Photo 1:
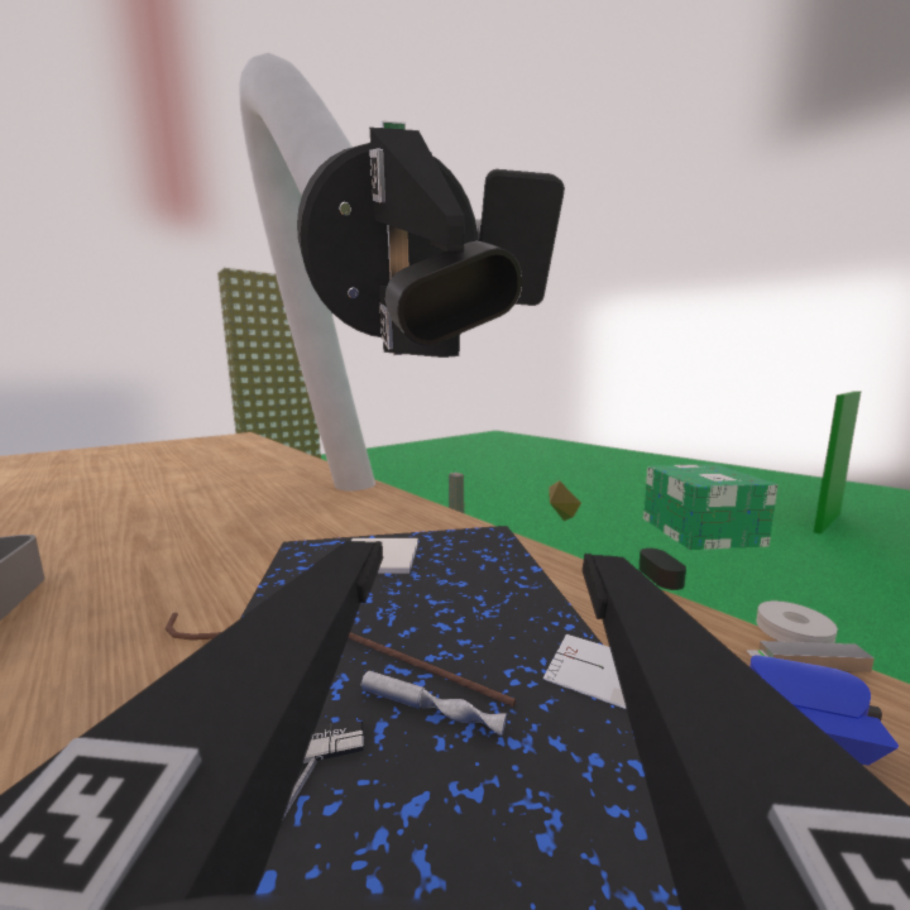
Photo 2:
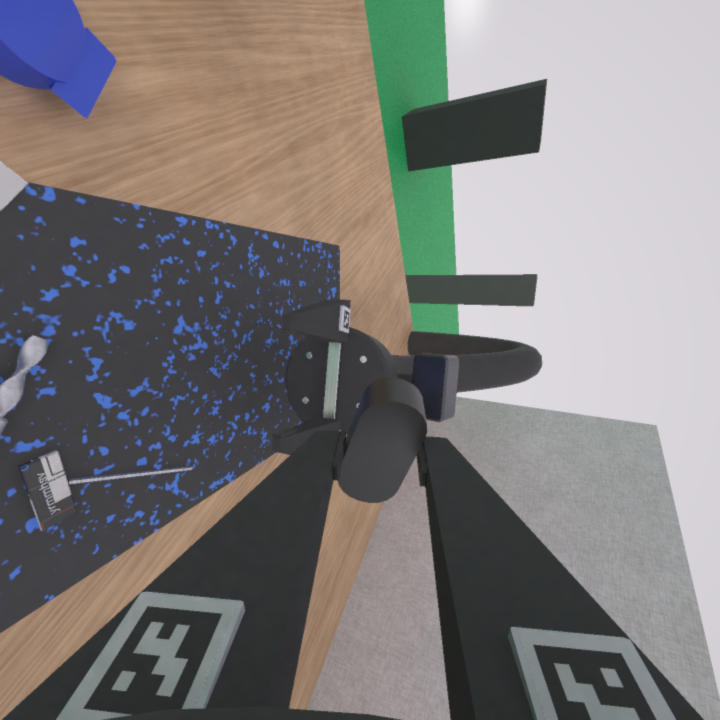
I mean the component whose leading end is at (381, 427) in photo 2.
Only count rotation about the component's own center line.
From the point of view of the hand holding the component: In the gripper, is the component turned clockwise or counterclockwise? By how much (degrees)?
Clockwise, 18°
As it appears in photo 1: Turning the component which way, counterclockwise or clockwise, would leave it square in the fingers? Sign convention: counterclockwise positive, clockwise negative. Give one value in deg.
-18
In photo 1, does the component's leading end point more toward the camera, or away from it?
Toward
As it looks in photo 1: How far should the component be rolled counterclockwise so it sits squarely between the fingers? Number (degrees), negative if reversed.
-18
